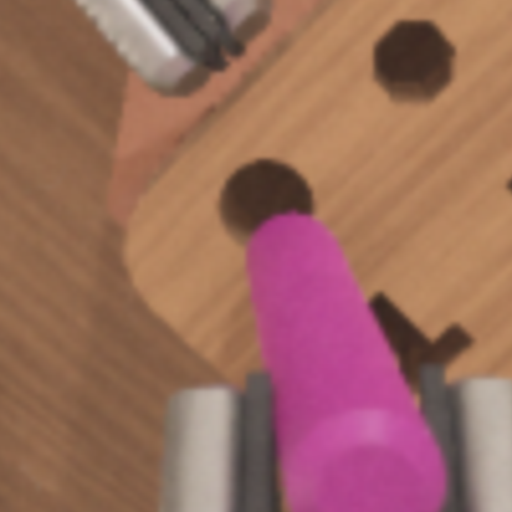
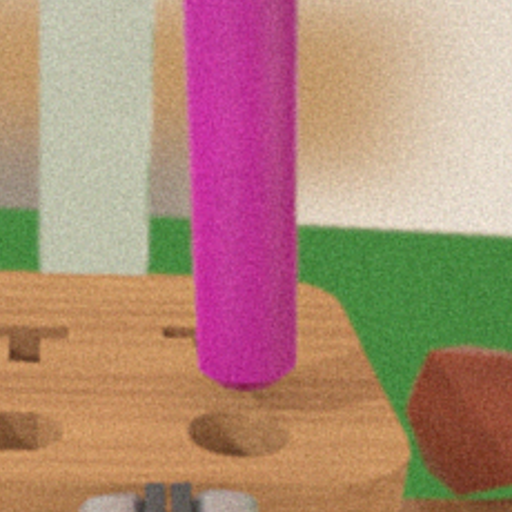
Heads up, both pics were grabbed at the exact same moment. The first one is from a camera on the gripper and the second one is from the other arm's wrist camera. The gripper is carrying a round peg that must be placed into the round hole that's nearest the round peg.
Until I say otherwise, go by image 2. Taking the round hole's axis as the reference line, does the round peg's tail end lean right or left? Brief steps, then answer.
Leading end at (247, 377)
30 mm back along its center line: (242, 120)
If it were straight, that would be at (270, 122)
The difference has a component of 28.2 px left
At about 9.3 px/mm, that's 28.2 / 9.3 = 3.0 mm
Its tail end leans asin(3.0 / 30) = 6° that way, so its leading end points right
Answer: Left
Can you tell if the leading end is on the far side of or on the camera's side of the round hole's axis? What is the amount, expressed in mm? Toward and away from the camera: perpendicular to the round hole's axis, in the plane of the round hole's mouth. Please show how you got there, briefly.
Image 2: leading end at (247, 377), round hole at (238, 433)
Image 1: leading end at (292, 257), round hole at (266, 207)
Let g be the gap along the axis, d the offset away from image 2's camera, and s the offset to the right in image 2
s ≈ 0.5 mm
In image 2 it looks 6.7 mm out along the axis: 0.89 g + 0.45 d = 6.7
In image 1 it looks 4.2 mm across the axis (right is positive): 0.71 d - 0.7 s = 4.2
Solving: g = 4.3 mm, d = 6.4 mm
Answer: 6.4 mm to the far side
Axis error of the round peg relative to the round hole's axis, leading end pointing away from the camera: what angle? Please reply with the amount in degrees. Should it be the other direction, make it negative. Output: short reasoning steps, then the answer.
If it were straight, the round peg would be seen about 65° from end-on
It's seen about 66° from end-on
Its tail end leans 66 - 65 = 1° away from the camera, so its leading end points towards the camera
Answer: -1
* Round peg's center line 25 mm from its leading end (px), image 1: (306, 302)
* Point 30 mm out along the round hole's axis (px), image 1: (256, 267)
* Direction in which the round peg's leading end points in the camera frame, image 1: [-0.10, -0.32, 0.94]
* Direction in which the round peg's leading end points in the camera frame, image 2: [0.05, 0.85, 0.53]
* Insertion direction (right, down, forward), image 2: [-0.05, 0.84, 0.54]
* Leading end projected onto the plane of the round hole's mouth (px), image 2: (244, 409)
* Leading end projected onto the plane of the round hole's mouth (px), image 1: (292, 249)
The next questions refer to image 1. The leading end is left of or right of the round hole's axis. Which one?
Right
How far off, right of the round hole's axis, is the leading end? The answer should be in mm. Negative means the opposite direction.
3.3
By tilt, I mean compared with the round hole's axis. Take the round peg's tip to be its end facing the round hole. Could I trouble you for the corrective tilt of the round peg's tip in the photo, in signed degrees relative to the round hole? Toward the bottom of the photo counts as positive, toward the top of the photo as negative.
-3°
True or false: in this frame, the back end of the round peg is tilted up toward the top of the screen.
True
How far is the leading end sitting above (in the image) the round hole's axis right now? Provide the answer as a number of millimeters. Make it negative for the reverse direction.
-5.5
